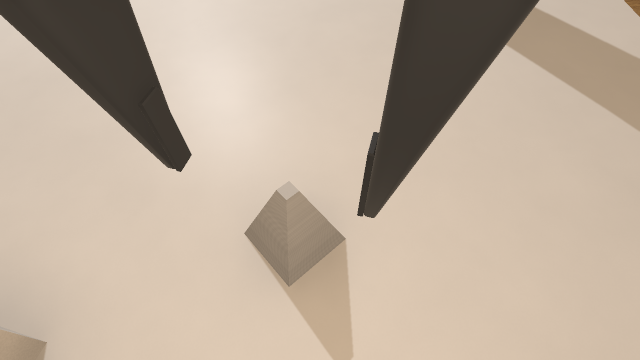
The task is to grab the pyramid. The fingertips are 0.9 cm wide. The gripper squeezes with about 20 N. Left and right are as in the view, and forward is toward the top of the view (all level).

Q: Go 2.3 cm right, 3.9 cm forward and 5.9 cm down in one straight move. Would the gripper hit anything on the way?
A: No.
